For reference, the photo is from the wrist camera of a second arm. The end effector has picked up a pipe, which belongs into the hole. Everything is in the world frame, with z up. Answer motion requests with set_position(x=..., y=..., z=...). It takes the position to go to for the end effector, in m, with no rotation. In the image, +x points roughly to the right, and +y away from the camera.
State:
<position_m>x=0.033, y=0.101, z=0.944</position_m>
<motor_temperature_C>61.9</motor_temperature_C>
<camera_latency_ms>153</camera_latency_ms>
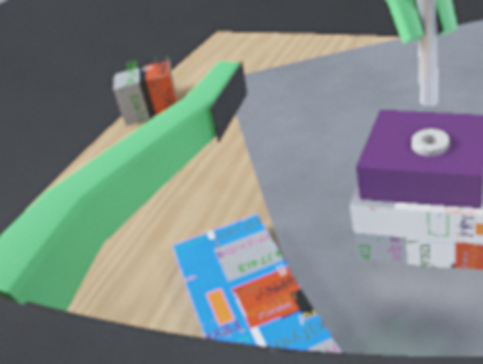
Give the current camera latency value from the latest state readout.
153 ms
